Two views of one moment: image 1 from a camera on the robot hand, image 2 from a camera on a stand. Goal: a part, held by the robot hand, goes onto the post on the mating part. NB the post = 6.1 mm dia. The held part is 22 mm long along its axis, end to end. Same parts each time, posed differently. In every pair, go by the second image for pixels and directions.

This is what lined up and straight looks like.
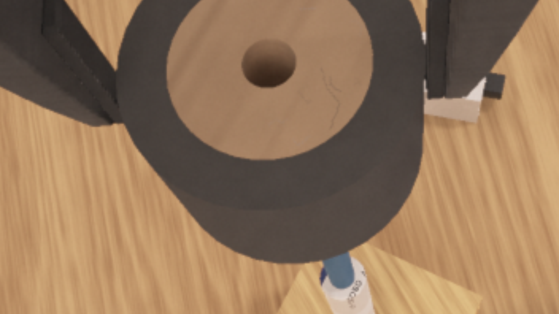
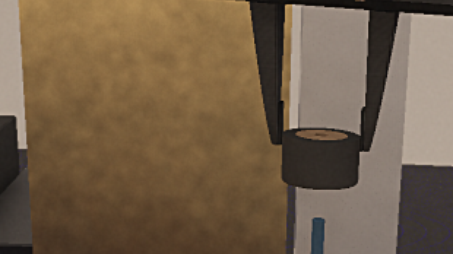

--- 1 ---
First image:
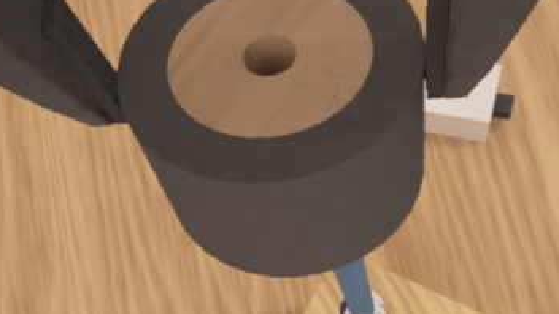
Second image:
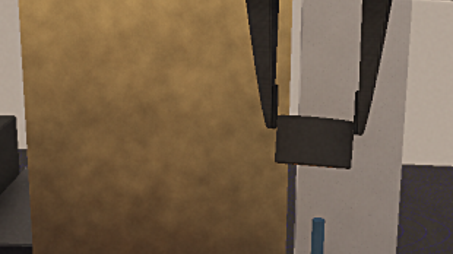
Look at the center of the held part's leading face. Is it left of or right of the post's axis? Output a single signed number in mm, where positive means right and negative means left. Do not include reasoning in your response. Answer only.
-3.5

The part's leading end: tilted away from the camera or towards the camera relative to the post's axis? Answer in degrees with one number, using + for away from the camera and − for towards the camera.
-13
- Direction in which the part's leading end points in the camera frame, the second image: [-0.08, 0.99, 0.13]

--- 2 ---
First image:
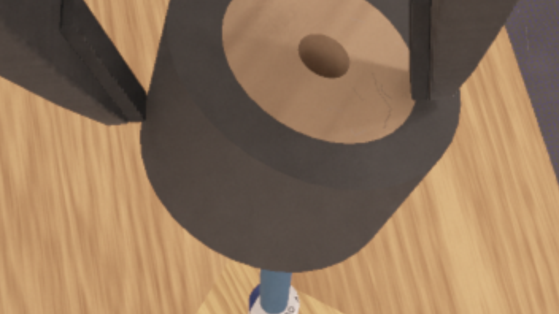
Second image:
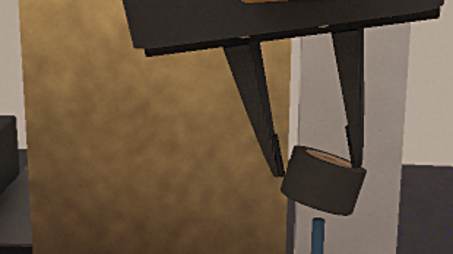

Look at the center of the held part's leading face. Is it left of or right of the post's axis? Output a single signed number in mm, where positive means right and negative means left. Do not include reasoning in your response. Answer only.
-1.4

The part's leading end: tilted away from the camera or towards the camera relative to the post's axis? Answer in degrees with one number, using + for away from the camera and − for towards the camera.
-4
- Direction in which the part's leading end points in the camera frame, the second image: [-0.33, 0.91, 0.26]

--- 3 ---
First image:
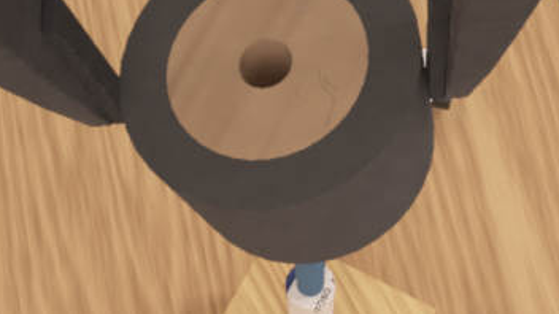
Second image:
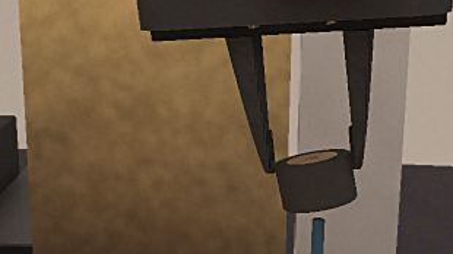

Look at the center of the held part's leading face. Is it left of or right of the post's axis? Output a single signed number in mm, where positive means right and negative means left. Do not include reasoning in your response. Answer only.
0.7

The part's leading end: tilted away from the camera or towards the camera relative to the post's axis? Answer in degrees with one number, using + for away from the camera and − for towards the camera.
-2
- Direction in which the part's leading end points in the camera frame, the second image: [0.15, 0.93, 0.34]

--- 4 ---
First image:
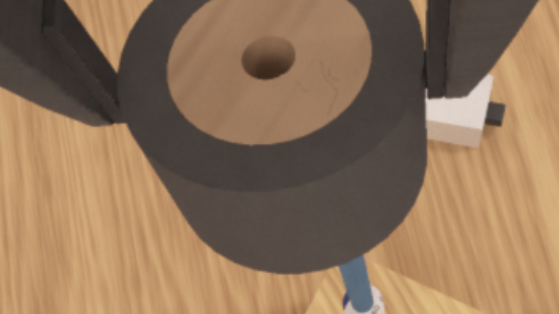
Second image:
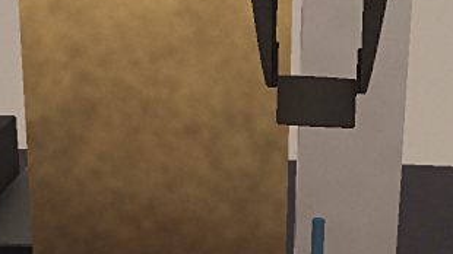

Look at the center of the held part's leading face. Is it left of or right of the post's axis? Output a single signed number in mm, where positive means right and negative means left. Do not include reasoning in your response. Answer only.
-2.9

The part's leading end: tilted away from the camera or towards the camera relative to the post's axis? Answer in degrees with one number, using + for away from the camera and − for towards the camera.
-9
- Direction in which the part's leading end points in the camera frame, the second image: [-0.05, 0.98, 0.20]
